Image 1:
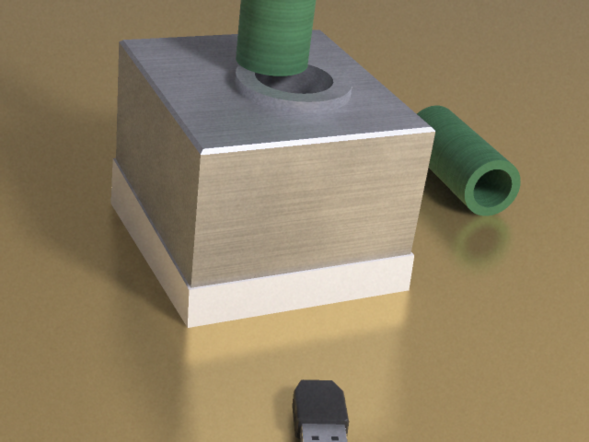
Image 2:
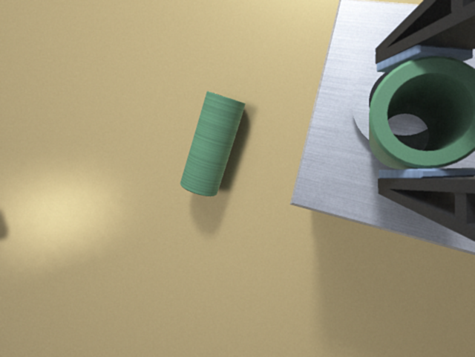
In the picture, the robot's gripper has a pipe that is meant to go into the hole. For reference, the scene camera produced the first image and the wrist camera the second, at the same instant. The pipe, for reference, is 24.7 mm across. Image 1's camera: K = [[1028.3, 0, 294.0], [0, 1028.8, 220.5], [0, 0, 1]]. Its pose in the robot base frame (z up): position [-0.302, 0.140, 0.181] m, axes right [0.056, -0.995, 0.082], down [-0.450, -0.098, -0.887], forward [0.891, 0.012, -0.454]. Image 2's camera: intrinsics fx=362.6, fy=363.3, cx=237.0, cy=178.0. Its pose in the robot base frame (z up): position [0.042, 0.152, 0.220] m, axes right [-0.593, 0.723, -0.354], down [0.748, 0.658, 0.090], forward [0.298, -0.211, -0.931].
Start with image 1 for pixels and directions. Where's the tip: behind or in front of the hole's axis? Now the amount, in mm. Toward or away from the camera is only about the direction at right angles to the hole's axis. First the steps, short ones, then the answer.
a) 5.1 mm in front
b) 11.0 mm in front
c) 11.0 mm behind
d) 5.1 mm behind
Tip at (271, 61), hole at (294, 77)
Gap along the axis ≈ 0.1 mm
Pushed straight in, it lands at (271, 61)
Its miss has a component of 12.6 px away from the viewer
Scale that way ≈ 1.15 px/mm
Offset = 12.6 / 1.15 = 11.0 mm
Answer: c
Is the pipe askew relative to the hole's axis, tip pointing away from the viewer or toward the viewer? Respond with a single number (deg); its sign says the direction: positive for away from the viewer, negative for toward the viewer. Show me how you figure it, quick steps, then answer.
Tip at (271, 61)
20 mm back along its center line: (277, 5)
If it were straight, that would be at (277, 5)
The difference has a component of 0.0 px away from the viewer
At about 1.0 px/mm, that's 0.0 / 1.0 = 0.0 mm
Its rear end leans asin(0.0 / 20) = 0° that way
Answer: 0
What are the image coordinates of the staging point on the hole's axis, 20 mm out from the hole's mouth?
(301, 19)
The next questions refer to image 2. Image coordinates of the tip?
(403, 136)
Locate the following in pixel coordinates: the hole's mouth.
(406, 100)
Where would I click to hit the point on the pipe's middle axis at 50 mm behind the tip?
(422, 118)
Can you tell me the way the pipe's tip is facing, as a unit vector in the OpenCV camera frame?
[0.34, -0.02, 0.94]
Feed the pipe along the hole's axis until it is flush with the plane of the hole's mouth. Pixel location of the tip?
(403, 136)
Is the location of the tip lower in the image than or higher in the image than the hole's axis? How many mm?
Lower, 13.6 mm
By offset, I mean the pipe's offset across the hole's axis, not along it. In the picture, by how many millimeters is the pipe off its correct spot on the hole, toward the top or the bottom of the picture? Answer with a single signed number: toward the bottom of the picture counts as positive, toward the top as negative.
+13.6 mm
